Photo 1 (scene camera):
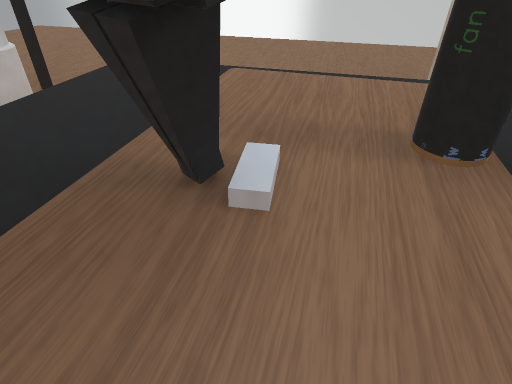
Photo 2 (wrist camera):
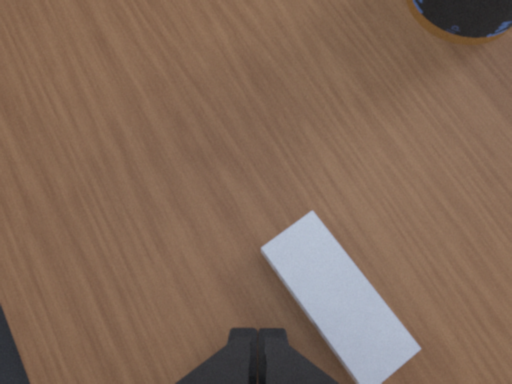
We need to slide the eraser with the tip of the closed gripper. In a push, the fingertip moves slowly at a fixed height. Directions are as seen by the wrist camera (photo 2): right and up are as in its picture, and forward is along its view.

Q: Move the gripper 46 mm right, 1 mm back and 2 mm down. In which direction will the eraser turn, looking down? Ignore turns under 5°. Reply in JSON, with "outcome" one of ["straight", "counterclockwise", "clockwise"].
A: {"outcome": "counterclockwise"}
